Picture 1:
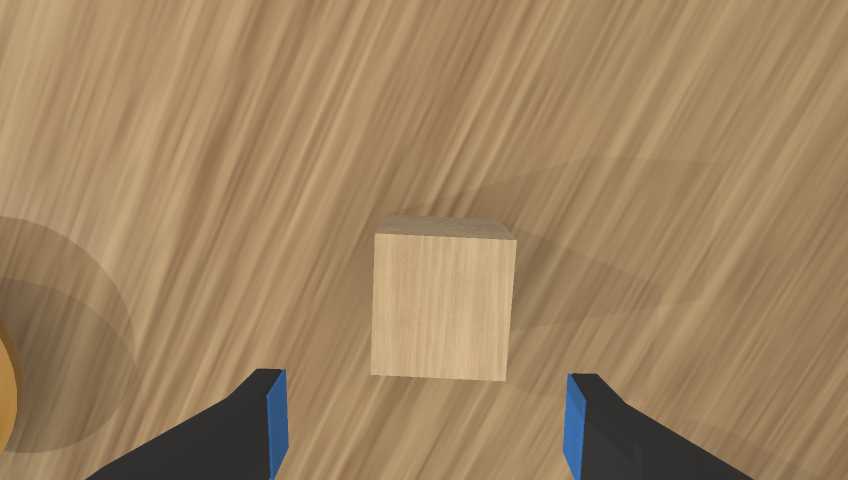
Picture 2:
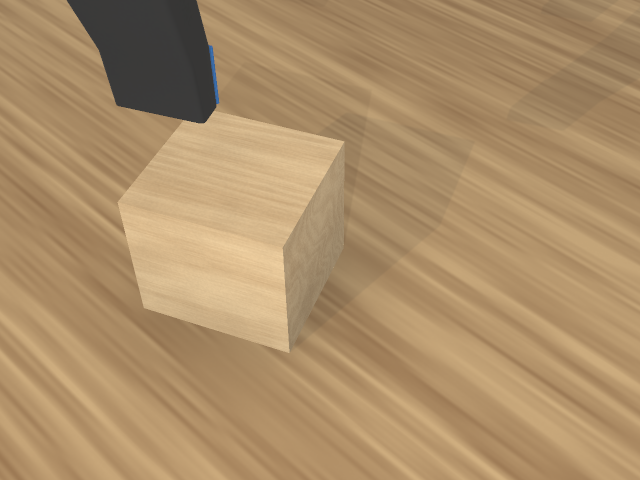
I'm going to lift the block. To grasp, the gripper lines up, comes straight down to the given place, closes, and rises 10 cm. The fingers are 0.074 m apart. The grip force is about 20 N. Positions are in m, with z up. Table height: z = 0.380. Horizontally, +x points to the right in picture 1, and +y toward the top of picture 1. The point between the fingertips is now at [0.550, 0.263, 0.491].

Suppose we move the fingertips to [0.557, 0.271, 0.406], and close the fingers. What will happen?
It's held firmly, and lifts cleanly.
